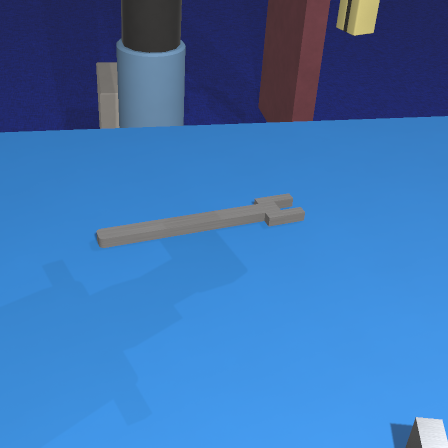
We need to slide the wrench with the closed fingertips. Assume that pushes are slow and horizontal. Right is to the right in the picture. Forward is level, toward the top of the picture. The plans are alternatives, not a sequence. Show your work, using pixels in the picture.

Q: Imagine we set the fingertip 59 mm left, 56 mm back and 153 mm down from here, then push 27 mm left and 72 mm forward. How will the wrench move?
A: Center of mass: (211, 220)
Path: (261, 239) to (226, 190)
Looking along the push, its line passes 29 mm right of the center of mass.
Pushing on the right turns it counterclockwise.
Answer: It slides, and turns counterclockwise by about 35° (seen from above).

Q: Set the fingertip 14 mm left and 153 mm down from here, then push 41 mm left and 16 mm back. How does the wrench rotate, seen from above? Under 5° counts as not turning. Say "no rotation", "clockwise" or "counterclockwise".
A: Center of mass: (211, 220)
Path: (308, 204) to (262, 211)
Looking along the push, its line passes 1 mm right of the center of mass.
That leaves almost no lever to turn it.
Answer: no rotation

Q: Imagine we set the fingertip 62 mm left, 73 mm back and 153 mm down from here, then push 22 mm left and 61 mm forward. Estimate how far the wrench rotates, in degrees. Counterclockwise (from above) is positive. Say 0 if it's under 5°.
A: Center of mass: (211, 220)
Path: (257, 250) to (228, 207)
Looking along the push, its line passes 21 mm right of the center of mass.
Pushing on the right turns it counterclockwise.
Answer: 20

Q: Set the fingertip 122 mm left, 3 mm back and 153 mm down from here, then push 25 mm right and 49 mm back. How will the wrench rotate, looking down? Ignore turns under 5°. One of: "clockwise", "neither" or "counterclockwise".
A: Center of mass: (211, 220)
Path: (184, 199) to (212, 233)
Looking along the push, its line passes 7 mm right of the center of mass.
Pushing on the right turns it counterclockwise.
Answer: counterclockwise
